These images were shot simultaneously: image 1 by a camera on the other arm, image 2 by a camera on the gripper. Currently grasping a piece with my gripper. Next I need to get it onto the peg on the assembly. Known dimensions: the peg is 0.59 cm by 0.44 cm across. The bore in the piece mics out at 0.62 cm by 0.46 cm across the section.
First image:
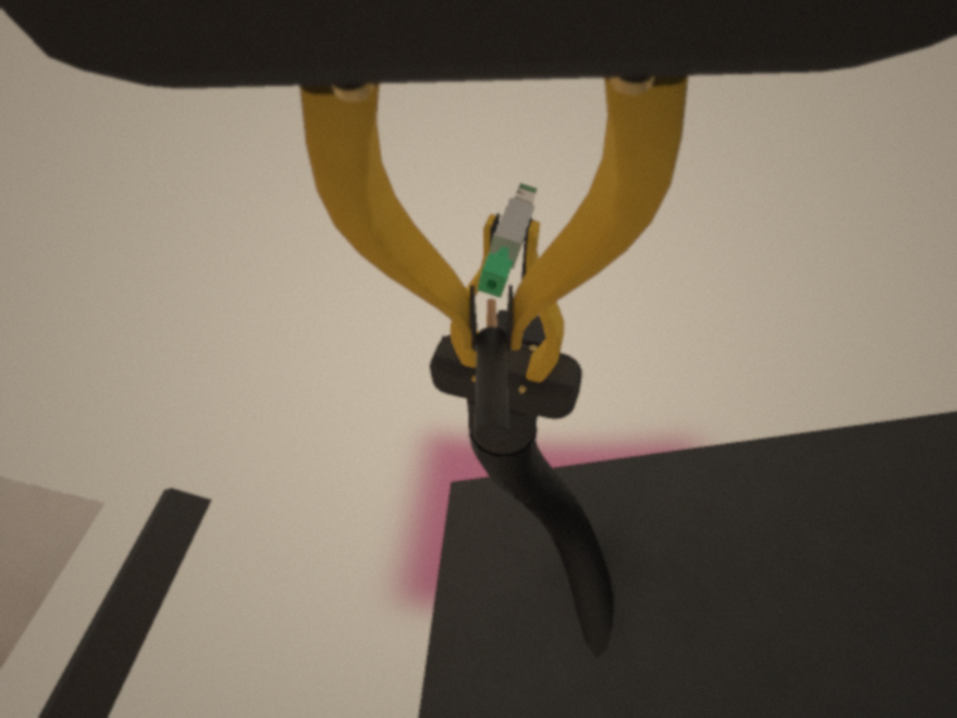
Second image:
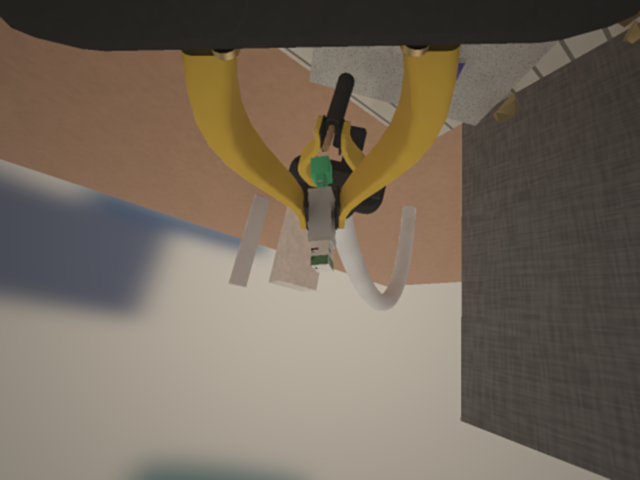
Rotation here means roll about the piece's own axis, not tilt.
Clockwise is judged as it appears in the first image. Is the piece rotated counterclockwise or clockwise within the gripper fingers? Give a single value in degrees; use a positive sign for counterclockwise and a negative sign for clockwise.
-11

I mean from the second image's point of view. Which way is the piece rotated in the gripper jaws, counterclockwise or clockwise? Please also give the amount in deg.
11° counterclockwise
